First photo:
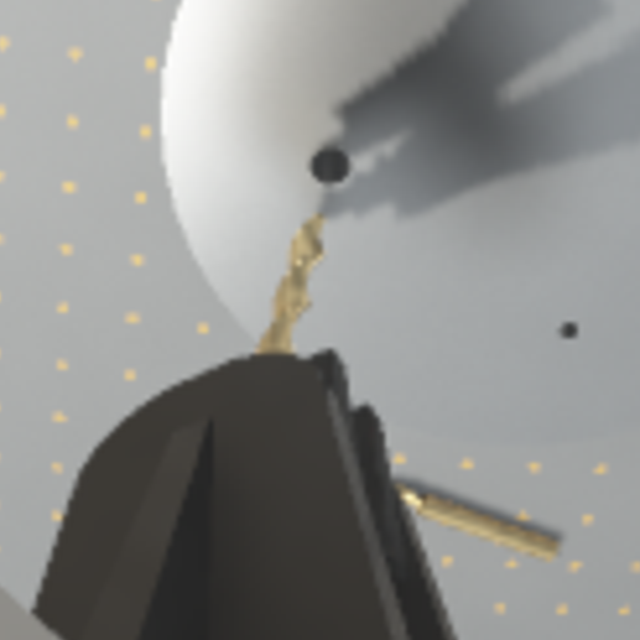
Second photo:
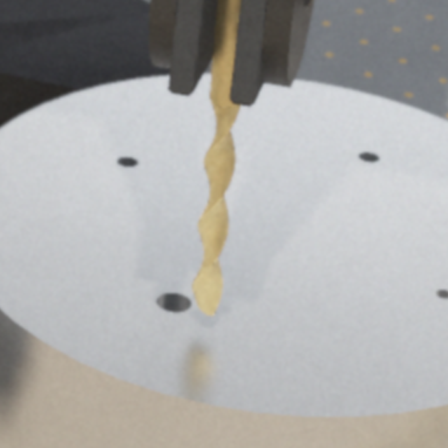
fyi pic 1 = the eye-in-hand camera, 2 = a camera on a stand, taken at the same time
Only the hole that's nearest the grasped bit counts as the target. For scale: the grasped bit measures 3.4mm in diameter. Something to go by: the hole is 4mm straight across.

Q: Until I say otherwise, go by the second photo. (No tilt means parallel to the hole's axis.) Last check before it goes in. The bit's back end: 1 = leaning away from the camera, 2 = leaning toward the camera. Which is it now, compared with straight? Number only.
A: 2
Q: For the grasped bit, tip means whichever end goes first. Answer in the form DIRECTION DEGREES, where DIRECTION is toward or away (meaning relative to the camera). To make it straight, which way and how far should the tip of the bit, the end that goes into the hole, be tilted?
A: toward 7
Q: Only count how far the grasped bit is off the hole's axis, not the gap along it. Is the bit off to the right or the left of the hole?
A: It's off to the right.
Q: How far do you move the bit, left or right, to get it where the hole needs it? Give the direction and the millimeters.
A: 3.5 mm left
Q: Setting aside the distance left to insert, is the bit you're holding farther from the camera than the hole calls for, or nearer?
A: Nearer
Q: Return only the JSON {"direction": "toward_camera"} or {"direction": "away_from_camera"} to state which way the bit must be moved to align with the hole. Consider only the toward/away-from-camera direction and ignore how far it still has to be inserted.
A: {"direction": "away_from_camera"}
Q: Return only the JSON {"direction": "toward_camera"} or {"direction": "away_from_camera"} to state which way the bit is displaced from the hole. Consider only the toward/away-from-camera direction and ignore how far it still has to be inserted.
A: {"direction": "toward_camera"}
